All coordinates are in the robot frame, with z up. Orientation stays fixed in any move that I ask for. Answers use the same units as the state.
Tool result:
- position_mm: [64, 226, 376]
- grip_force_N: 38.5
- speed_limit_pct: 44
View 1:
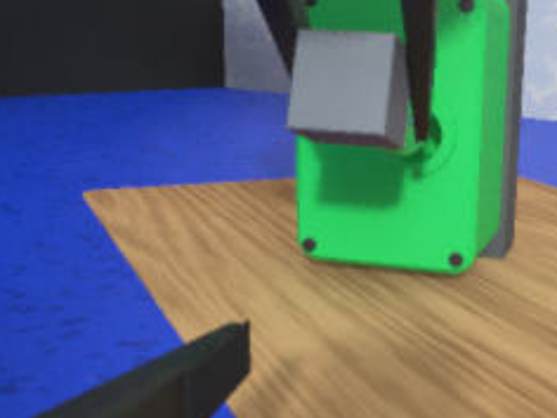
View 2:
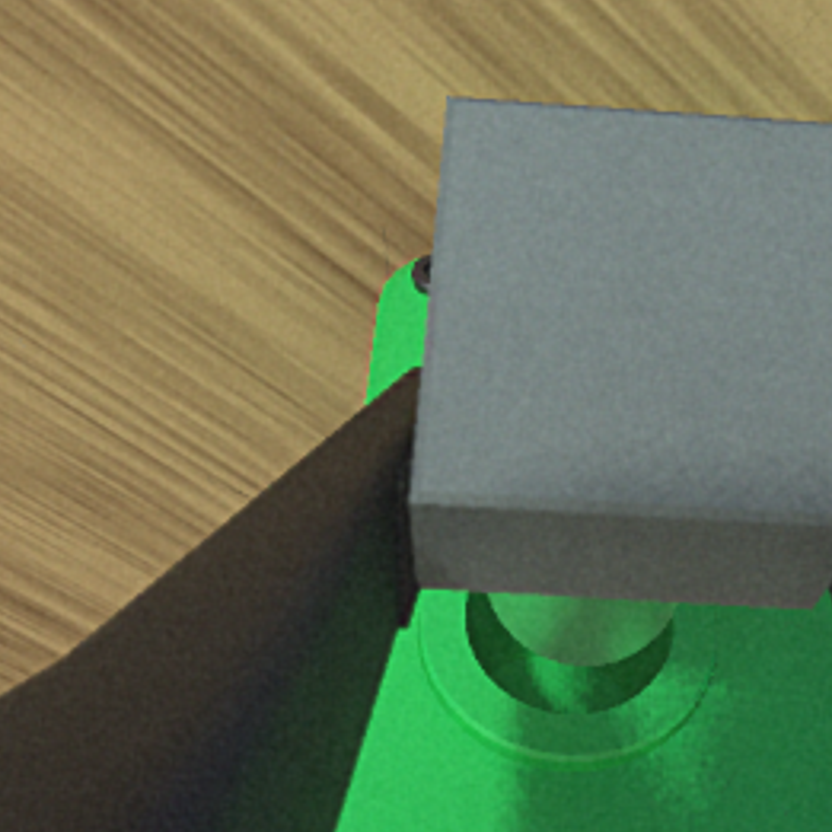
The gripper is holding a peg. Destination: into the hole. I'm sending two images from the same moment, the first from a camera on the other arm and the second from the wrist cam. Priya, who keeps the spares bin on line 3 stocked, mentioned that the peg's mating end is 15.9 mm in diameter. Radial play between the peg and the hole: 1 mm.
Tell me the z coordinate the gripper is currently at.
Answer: 376
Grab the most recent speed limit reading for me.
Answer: 44%
